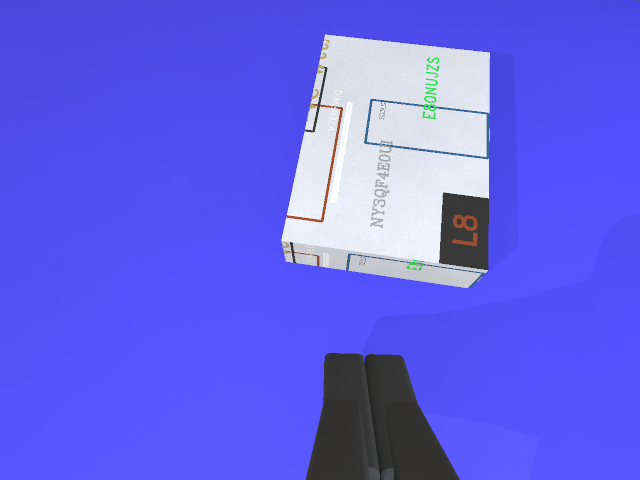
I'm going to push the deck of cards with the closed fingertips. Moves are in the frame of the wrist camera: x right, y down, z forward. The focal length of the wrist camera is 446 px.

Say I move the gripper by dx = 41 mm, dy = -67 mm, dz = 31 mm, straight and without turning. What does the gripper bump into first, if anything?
The deck of cards

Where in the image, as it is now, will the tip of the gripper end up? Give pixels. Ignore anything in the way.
[477, 155]

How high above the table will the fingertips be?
8 mm

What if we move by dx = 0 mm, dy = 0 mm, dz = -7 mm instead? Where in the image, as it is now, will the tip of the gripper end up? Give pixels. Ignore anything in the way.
[365, 396]
